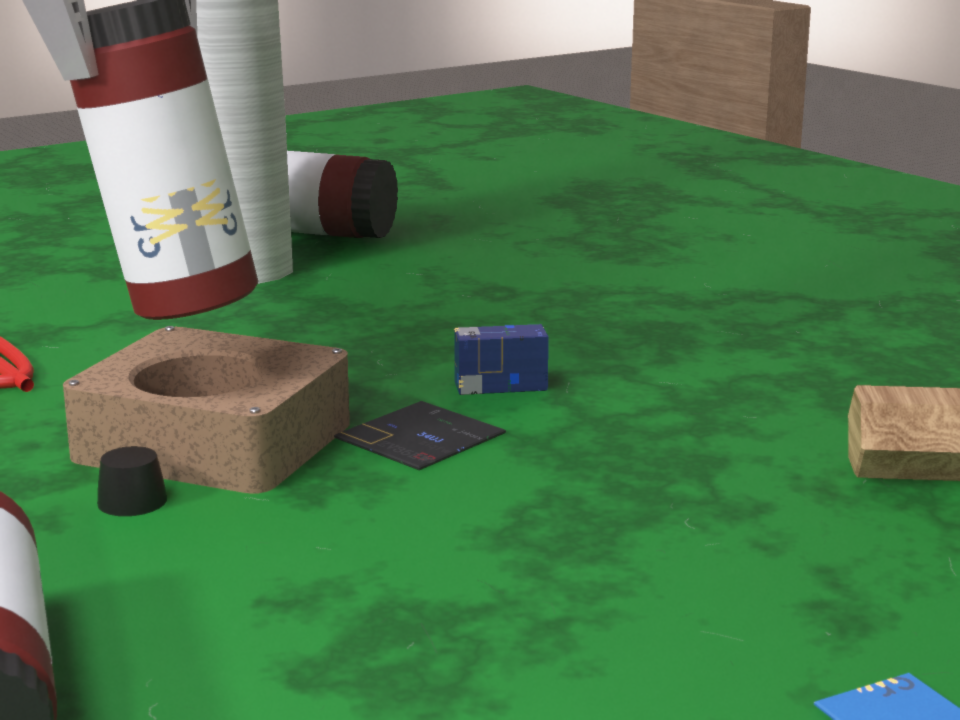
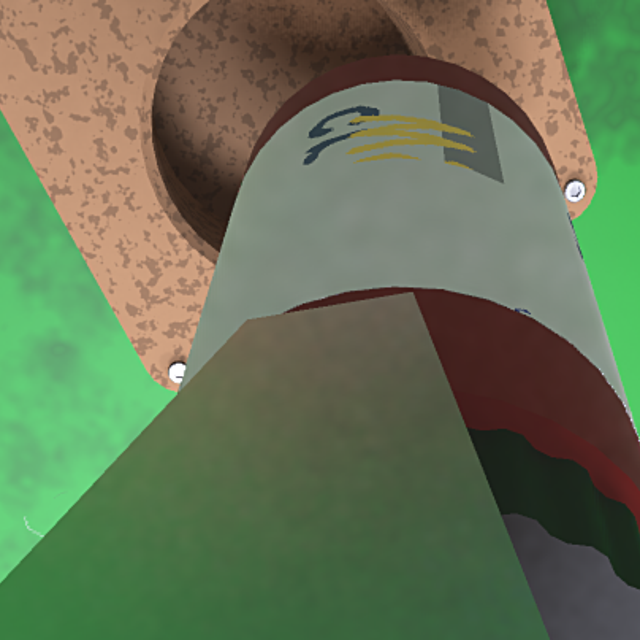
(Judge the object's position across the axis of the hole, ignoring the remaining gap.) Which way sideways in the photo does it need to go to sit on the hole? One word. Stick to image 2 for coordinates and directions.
left
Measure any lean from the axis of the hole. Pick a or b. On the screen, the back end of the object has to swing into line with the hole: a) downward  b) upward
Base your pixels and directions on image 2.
b
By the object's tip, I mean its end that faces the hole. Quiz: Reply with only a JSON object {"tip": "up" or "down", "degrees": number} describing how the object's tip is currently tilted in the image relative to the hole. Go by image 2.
{"tip": "up", "degrees": 6.2}
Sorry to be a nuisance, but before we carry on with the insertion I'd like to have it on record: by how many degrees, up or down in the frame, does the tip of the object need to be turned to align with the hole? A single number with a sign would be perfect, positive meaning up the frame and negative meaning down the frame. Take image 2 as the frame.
-6.2°
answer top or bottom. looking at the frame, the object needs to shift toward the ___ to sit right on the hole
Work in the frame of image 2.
top
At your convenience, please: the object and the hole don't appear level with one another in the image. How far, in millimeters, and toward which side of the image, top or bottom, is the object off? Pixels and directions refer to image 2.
Toward the bottom, 7 mm
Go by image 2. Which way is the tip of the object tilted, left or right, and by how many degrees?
Right, 9.6 degrees
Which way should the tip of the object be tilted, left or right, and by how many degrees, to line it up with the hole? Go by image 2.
Left, 9.6 degrees
